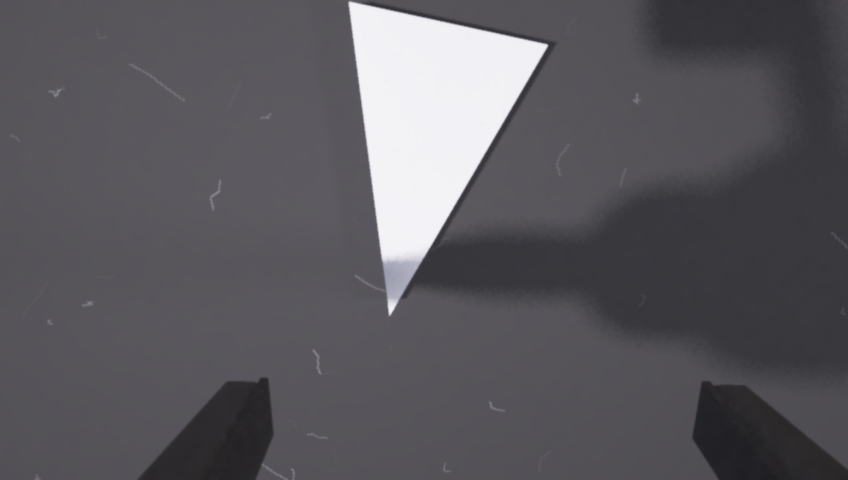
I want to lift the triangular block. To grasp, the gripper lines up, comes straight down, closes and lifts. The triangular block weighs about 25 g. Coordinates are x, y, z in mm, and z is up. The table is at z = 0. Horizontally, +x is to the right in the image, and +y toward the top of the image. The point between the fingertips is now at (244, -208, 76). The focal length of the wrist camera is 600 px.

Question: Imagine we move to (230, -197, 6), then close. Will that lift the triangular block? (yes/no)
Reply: yes

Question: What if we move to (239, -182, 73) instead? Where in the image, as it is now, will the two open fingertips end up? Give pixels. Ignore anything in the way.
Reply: (235, 278) and (681, 281)
